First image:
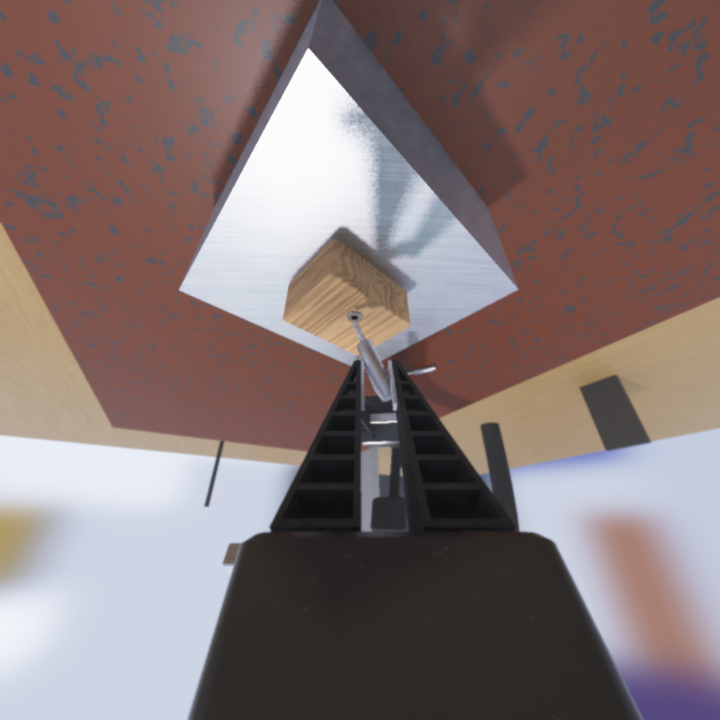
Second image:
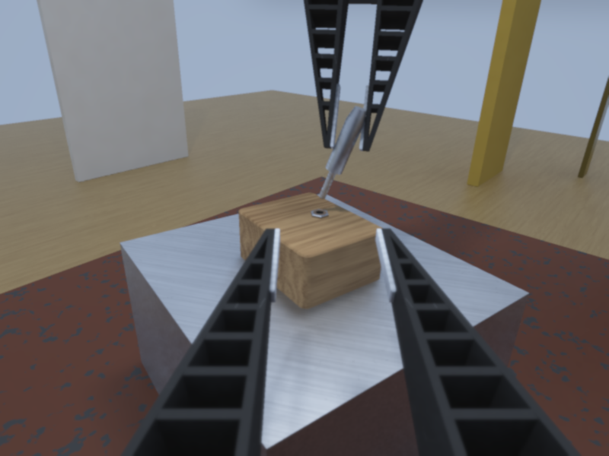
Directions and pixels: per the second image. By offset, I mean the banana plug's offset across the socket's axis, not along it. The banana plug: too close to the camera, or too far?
Too far

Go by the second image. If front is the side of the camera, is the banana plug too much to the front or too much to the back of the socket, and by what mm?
Too much to the back, 5.5 mm.

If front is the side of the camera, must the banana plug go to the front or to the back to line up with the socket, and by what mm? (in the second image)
To the front, 5.5 mm.

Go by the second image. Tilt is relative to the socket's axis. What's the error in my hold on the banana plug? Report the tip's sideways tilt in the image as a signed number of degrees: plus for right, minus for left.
-19°

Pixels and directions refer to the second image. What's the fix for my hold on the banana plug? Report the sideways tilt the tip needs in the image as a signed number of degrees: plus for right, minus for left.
19°

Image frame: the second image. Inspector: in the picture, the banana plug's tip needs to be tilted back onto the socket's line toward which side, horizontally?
Right

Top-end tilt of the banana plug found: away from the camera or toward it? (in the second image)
The top end is tilted 4° toward the camera.

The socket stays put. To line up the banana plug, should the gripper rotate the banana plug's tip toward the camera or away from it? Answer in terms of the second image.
Rotate the tip 4° toward the camera.

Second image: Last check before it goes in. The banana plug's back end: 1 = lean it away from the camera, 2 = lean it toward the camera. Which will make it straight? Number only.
1
